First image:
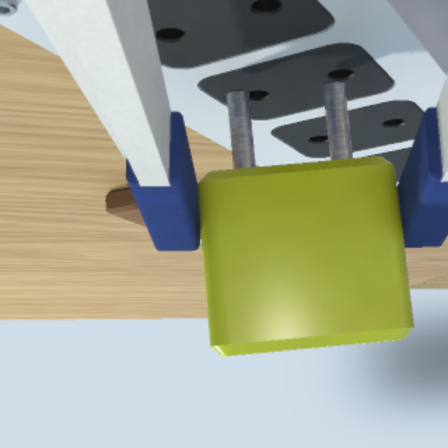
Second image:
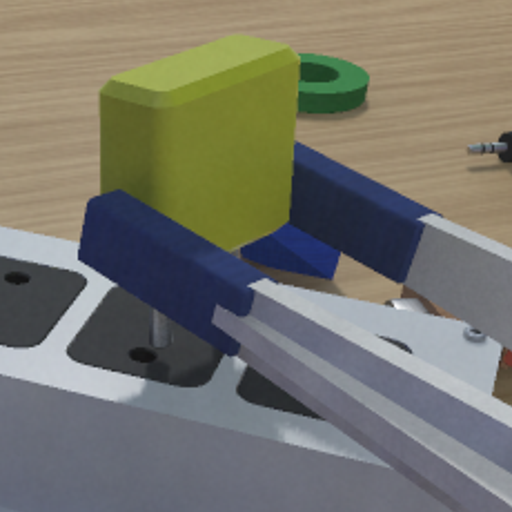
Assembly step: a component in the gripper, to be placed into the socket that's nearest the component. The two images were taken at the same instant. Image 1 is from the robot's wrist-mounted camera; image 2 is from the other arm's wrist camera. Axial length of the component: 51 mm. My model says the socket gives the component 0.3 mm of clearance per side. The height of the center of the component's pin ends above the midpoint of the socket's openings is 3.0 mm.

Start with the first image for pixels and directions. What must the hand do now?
Swing the component's back end 6 degrees toward the viewer, pivoting on its leading end. Turn it 26 degrees anticlockwise, as seen from its back end. Move the component 3 mm to the right and 7 mm away from the viewer. Then guide it straight in.

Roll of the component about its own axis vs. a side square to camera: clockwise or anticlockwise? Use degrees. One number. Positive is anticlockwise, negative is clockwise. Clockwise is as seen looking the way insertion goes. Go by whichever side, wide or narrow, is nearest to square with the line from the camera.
-3

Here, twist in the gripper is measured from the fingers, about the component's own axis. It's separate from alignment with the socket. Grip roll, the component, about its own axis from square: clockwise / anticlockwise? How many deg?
0 degrees
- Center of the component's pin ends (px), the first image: (285,87)
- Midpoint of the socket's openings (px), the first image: (298,85)
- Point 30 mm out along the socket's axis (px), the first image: (308,227)
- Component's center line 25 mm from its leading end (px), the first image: (298,211)
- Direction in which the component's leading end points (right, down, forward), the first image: [-0.09, -0.98, 0.17]
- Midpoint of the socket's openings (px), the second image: (157,332)
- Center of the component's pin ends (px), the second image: (194,327)
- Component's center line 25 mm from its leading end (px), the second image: (197,204)
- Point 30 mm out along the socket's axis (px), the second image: (174,189)
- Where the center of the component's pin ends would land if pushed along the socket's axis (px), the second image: (192,341)
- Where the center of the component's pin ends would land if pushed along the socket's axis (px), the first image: (284,73)

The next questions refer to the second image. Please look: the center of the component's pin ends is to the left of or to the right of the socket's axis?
Right

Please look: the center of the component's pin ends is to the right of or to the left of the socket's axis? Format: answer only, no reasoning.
Right
